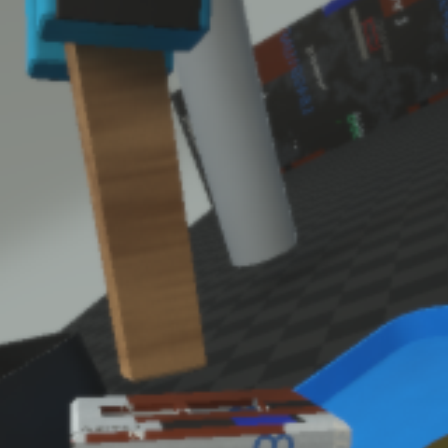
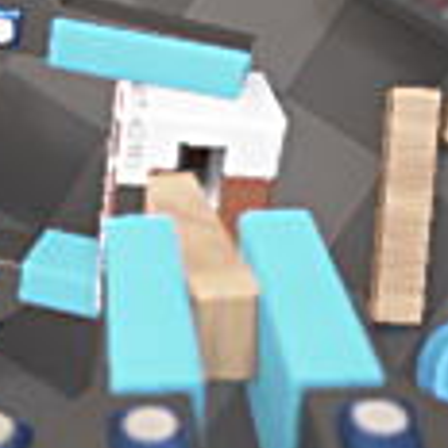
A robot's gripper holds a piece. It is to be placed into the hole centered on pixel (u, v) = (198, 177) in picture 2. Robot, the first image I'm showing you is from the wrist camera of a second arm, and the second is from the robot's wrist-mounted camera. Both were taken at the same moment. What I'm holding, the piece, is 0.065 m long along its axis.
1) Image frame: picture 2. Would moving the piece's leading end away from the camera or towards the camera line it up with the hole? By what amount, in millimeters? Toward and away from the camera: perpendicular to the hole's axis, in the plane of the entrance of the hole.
2.2 mm towards
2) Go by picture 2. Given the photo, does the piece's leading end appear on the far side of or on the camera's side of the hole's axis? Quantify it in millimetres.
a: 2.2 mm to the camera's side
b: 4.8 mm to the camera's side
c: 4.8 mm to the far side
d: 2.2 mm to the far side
d
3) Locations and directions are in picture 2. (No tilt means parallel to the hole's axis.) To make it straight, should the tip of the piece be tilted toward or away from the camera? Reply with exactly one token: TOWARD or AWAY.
TOWARD
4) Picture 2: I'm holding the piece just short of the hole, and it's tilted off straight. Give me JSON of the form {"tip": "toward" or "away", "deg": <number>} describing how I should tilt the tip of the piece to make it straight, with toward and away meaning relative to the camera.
{"tip": "toward", "deg": 7}
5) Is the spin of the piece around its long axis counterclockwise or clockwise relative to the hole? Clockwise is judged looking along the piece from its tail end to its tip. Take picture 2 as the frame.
Counterclockwise
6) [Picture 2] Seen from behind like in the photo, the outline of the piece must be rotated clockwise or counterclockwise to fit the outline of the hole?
clockwise
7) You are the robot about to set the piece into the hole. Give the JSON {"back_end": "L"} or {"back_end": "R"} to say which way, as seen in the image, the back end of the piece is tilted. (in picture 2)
{"back_end": "R"}
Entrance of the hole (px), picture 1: [139, 409]
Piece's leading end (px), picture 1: [163, 373]
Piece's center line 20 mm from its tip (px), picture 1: [143, 243]
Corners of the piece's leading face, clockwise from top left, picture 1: [126, 378], [189, 365], [201, 368], [135, 382]
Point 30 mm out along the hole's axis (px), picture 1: [134, 220]
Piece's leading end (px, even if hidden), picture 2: [169, 206]
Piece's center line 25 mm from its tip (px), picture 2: [186, 245]
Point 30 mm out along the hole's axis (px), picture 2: [210, 242]
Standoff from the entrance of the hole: 6.8 mm
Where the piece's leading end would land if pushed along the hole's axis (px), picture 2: [168, 192]
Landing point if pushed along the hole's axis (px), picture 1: [163, 415]
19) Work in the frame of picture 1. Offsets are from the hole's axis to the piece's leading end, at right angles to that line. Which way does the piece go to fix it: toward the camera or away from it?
Away from the camera, 4.8 mm.
